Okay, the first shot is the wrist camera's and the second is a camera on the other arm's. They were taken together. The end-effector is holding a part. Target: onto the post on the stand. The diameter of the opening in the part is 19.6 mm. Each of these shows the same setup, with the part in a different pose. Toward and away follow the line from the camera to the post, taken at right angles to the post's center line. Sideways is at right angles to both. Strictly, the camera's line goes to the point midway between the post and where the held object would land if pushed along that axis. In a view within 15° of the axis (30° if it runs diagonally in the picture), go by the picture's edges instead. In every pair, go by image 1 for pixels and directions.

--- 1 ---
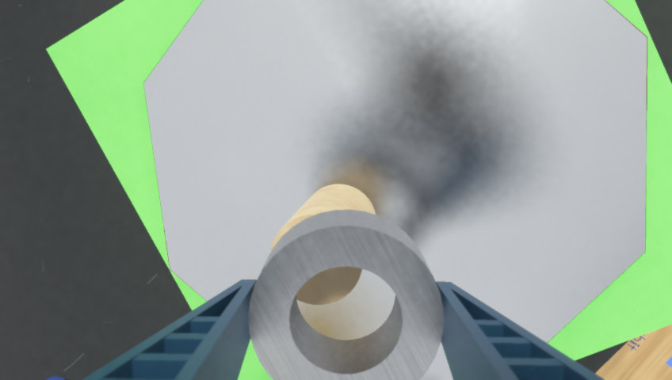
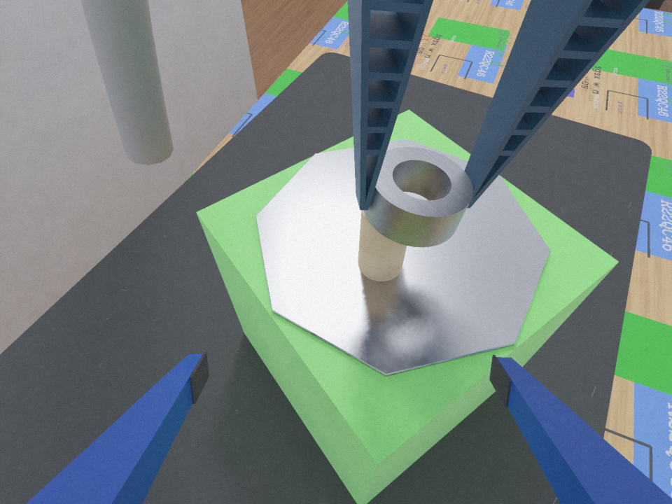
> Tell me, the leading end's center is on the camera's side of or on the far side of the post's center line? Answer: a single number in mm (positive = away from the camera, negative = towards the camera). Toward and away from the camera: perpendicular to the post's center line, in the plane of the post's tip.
2.1
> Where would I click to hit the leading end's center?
(345, 293)
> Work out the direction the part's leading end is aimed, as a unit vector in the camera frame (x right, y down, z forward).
[0.01, -0.16, 0.99]

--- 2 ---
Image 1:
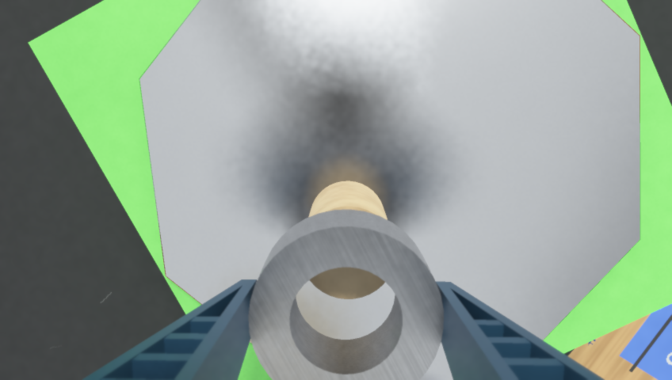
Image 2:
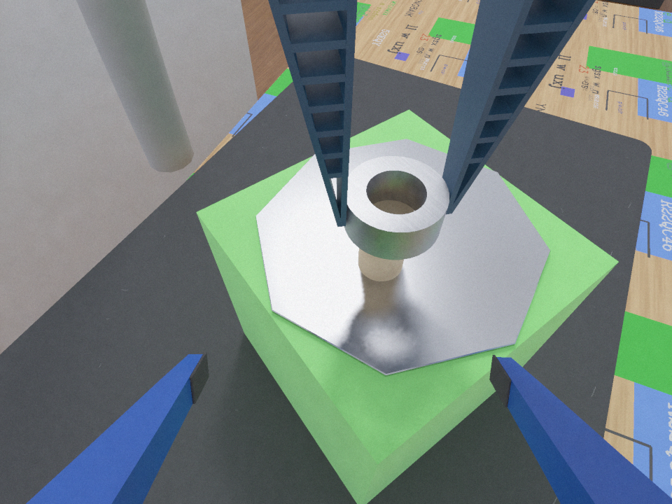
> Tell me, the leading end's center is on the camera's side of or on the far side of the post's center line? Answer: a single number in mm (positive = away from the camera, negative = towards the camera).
7.5
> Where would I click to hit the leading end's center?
(345, 292)
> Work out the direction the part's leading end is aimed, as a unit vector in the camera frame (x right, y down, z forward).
[0.01, -0.17, 0.99]

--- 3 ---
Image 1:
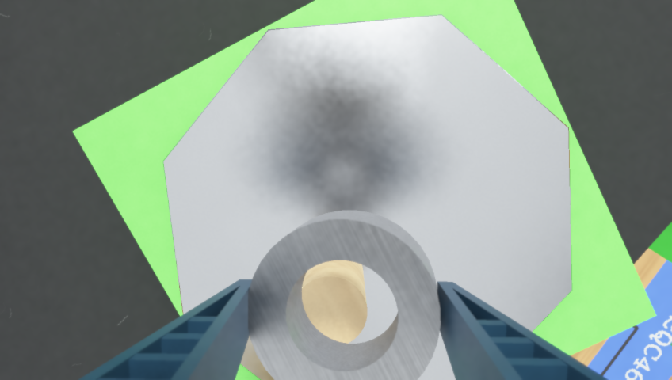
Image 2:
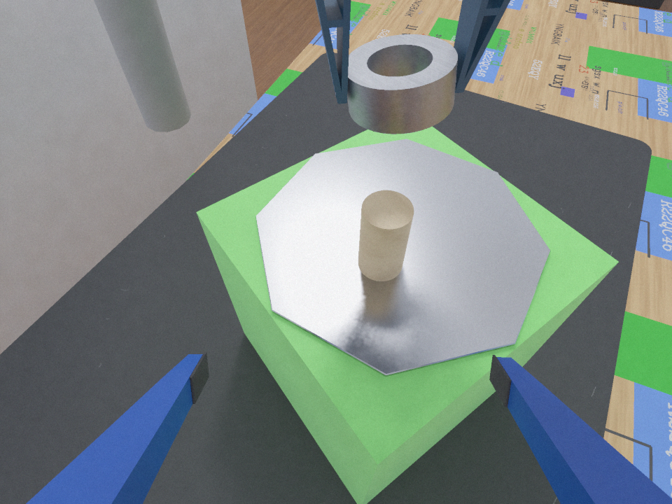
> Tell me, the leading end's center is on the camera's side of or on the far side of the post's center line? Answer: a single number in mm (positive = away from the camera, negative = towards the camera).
-16.1
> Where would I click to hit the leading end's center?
(350, 295)
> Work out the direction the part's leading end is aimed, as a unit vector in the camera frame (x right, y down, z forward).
[0.13, -0.08, 0.99]

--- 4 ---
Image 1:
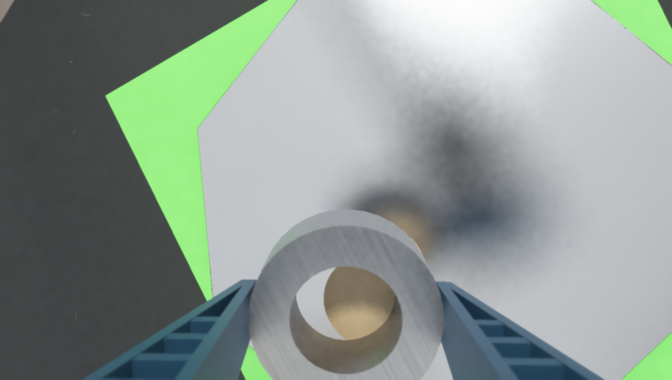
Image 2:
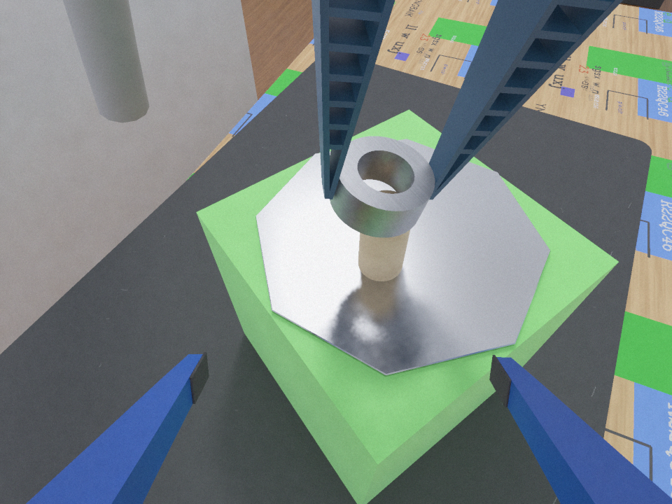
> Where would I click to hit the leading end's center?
(345, 293)
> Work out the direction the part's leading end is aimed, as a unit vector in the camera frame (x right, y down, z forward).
[0.01, -0.16, 0.99]
